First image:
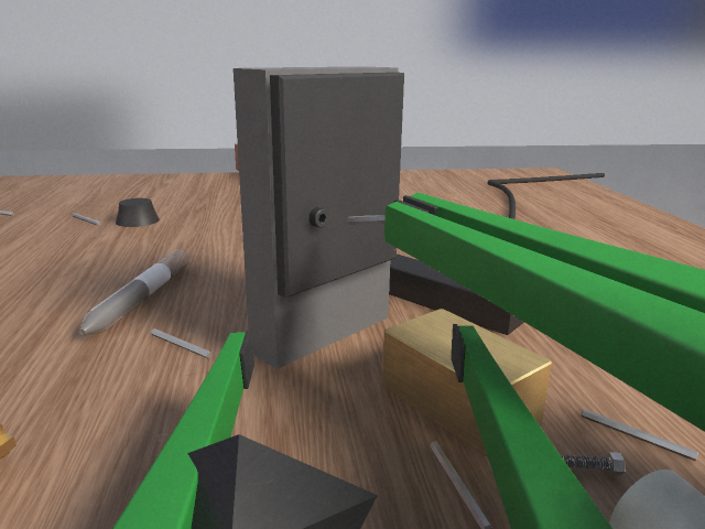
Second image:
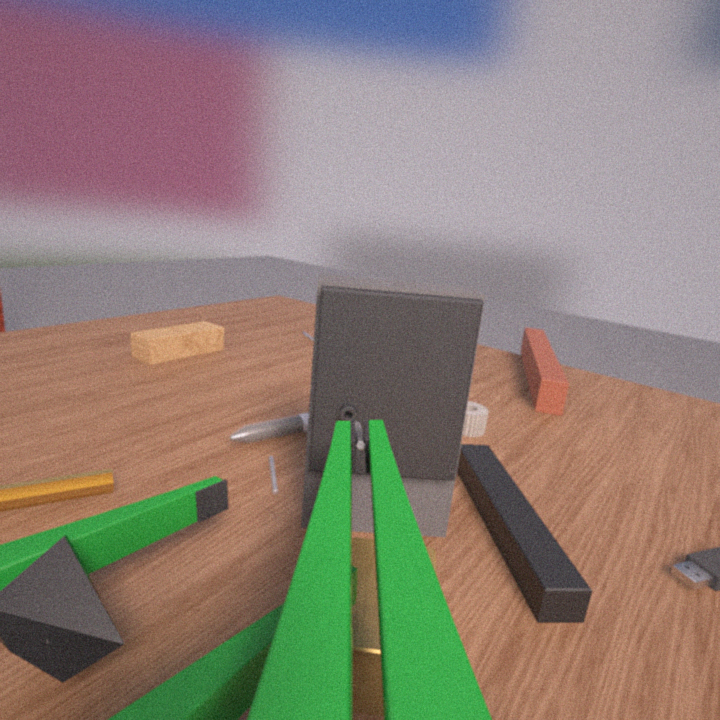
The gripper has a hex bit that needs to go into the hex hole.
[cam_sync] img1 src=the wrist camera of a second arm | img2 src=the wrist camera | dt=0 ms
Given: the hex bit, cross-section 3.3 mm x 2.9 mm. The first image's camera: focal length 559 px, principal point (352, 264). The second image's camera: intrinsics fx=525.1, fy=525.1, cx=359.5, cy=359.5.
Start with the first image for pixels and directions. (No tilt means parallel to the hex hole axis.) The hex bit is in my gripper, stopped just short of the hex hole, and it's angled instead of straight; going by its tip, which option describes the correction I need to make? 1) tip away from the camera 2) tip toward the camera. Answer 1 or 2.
2
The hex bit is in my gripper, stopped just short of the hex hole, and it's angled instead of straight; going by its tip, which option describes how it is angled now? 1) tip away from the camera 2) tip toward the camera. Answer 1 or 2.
1
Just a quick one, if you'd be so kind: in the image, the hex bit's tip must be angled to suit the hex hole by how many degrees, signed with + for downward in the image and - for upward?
-12.9°
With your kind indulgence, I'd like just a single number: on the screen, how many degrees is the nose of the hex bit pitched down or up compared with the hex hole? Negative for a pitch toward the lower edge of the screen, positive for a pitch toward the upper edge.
-12.9°
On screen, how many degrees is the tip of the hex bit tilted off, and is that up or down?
12.9°, down
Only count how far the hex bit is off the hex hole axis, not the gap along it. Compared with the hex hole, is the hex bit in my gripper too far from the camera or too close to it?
It's too far from the camera.
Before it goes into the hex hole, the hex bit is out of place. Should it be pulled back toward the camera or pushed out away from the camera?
Pulled back
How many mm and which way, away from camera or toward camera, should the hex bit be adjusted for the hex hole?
2.6 mm toward the camera.
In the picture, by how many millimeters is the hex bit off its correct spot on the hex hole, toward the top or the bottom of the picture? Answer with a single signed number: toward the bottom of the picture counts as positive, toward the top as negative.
-2.3 mm
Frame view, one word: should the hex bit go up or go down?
down
